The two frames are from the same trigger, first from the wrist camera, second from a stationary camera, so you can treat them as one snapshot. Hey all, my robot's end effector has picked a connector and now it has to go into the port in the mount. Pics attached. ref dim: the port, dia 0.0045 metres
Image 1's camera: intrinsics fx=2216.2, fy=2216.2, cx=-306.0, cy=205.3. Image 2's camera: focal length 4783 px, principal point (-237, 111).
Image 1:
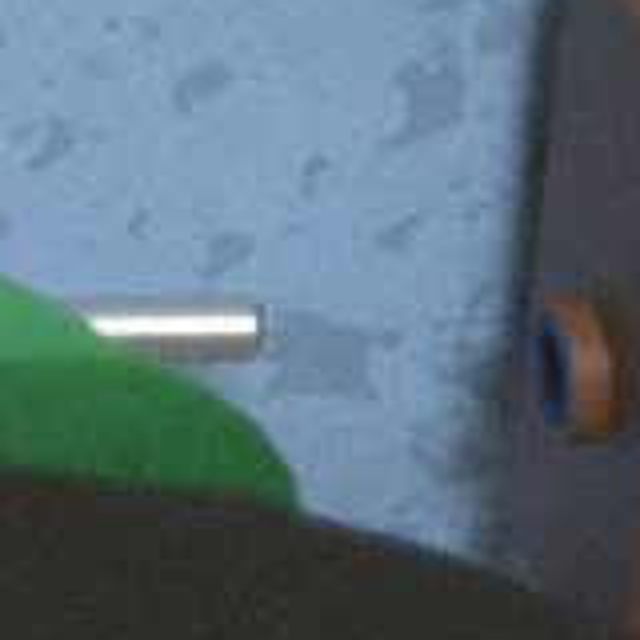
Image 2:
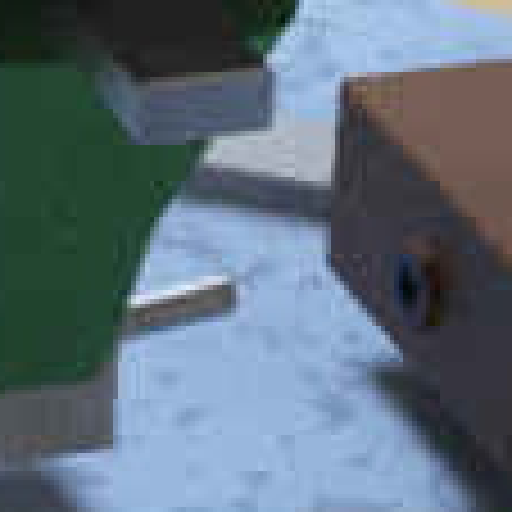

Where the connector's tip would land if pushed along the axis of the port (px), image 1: (554, 304)

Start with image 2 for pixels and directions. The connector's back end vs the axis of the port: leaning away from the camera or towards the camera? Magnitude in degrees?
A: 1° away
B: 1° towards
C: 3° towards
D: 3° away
D
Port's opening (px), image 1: (550, 371)

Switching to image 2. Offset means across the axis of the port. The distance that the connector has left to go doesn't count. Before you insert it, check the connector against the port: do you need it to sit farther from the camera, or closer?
Closer

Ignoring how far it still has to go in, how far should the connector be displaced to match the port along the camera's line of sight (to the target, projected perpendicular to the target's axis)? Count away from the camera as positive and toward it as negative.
-4 mm
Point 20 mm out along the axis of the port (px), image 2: (219, 312)
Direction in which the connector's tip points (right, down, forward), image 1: [0.98, -0.02, -0.19]
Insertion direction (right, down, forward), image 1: [0.99, -0.09, -0.08]
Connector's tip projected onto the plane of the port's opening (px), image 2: (389, 272)
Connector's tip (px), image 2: (231, 294)
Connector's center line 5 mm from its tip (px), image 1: (177, 329)
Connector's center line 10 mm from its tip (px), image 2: (137, 318)
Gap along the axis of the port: 17 mm
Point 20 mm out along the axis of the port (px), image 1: (211, 397)

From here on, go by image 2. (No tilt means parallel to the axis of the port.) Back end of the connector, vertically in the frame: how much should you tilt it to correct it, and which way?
6°, up
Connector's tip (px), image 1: (263, 327)
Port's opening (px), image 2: (407, 287)

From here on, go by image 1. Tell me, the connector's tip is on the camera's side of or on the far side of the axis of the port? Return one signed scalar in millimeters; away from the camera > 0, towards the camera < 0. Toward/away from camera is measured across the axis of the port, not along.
-2
